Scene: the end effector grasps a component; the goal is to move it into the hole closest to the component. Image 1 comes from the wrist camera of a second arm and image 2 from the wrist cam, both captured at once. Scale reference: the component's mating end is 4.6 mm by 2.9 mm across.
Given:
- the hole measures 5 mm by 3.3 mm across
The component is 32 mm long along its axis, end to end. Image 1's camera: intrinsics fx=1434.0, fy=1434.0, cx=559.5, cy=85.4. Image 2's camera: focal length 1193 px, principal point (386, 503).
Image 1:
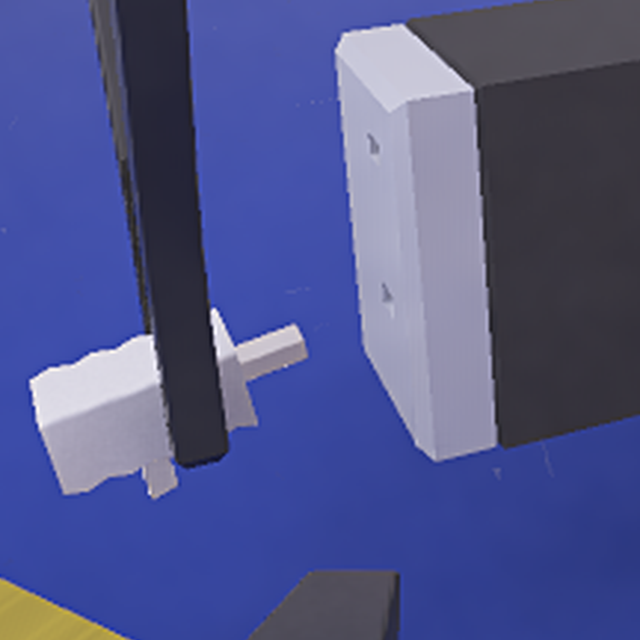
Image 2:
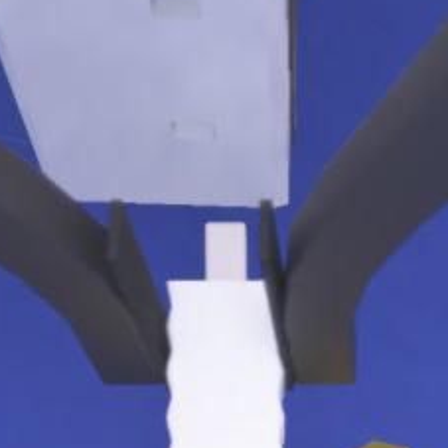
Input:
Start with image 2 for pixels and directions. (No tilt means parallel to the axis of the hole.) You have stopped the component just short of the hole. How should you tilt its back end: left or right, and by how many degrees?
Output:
Left, 3.1°
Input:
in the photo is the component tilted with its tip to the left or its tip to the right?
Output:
left
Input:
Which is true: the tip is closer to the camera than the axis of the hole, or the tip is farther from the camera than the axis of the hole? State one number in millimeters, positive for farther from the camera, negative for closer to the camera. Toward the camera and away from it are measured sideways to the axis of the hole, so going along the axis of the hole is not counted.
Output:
0.4
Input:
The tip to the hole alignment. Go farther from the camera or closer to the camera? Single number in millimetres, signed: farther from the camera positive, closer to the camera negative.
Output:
-0.4
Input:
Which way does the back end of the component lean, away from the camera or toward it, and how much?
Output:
Away from the camera, 8.1 degrees.
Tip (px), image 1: (301, 340)
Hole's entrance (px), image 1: (388, 300)
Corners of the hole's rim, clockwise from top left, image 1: (382, 281), (392, 296), (394, 319), (384, 303)
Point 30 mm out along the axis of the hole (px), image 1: (153, 350)
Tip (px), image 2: (226, 227)
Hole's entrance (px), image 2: (193, 130)
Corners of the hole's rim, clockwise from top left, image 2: (171, 121), (214, 122), (216, 139), (174, 137)
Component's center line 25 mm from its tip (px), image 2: (227, 436)
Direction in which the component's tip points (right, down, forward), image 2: [-0.03, -0.99, 0.15]
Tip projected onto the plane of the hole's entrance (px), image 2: (230, 135)
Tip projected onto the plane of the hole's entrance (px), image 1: (397, 320)
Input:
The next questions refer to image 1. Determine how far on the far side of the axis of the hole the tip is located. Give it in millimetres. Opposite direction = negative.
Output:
-3.3
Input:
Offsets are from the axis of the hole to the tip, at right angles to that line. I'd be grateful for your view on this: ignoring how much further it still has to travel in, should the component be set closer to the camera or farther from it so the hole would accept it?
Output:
farther
